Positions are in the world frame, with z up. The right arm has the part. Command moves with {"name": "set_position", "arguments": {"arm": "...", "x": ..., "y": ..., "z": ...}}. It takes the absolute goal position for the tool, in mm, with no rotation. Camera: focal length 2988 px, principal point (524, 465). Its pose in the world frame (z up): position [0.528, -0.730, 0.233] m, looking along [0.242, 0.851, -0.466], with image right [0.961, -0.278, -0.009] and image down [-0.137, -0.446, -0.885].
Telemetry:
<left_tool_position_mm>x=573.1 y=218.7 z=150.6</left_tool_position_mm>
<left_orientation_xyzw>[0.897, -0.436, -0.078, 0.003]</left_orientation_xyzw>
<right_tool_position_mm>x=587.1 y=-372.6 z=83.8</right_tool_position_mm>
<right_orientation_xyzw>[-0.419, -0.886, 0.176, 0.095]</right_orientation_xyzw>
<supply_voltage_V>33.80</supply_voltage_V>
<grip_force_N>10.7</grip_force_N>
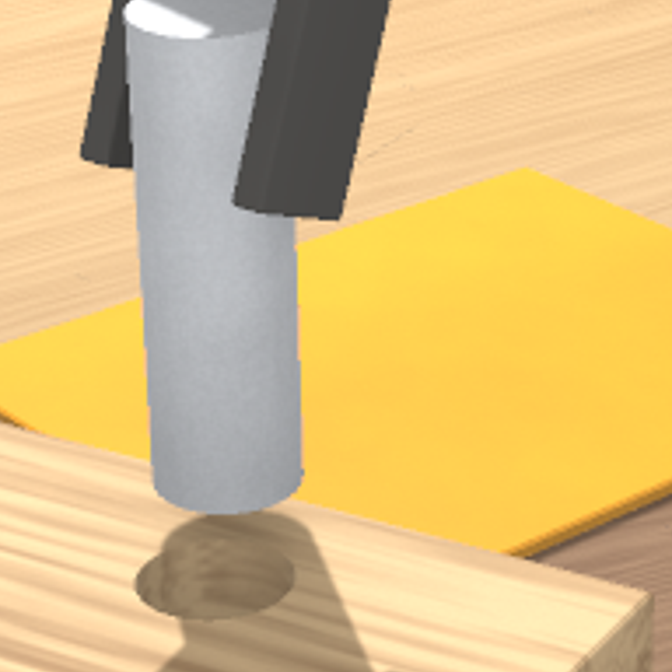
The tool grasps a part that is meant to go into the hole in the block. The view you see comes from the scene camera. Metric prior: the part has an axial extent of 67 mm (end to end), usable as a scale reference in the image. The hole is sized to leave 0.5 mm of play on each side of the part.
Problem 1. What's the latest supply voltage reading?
33.80 V
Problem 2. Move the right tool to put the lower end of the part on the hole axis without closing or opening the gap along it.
{"name": "set_position", "arguments": {"arm": "right", "x": 582.2, "y": -386.5, "z": 83.8}}
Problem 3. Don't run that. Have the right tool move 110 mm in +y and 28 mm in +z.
{"name": "set_position", "arguments": {"arm": "right", "x": 587.1, "y": -262.6, "z": 111.8}}
